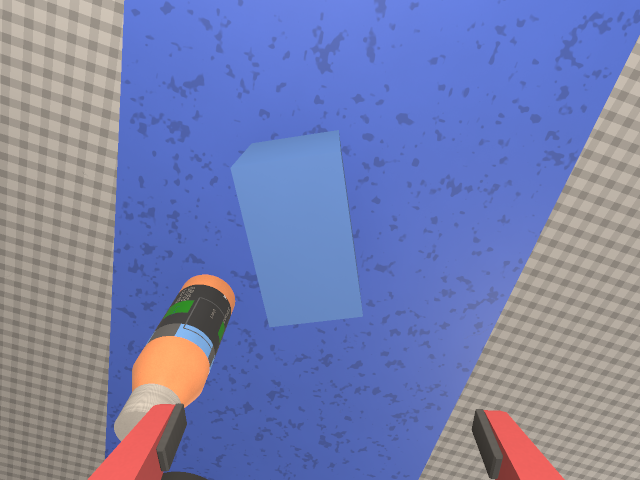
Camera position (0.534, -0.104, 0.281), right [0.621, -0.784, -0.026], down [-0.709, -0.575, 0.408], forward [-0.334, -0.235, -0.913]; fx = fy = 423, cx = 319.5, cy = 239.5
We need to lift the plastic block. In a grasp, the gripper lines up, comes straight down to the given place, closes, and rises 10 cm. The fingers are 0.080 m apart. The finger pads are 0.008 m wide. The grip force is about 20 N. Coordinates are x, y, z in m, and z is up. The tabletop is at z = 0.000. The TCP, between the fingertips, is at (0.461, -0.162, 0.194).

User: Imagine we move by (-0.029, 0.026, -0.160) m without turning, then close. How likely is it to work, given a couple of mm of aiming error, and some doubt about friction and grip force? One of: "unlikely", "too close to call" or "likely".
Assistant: unlikely
